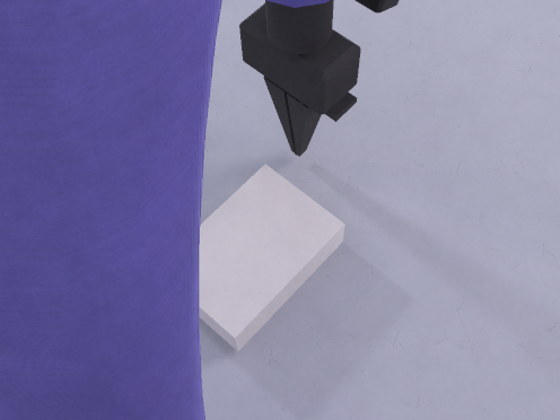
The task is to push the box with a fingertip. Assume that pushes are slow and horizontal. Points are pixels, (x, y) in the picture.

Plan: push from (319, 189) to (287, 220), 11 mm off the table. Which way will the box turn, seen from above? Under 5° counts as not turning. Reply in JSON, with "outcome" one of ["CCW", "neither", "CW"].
{"outcome": "neither"}
